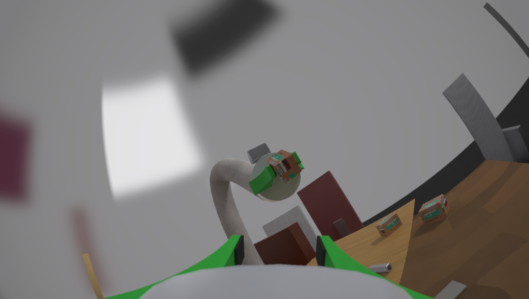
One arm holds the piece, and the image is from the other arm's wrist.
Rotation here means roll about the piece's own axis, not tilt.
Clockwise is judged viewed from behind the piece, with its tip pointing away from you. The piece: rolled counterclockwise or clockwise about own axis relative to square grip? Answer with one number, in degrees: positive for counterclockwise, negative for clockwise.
-7
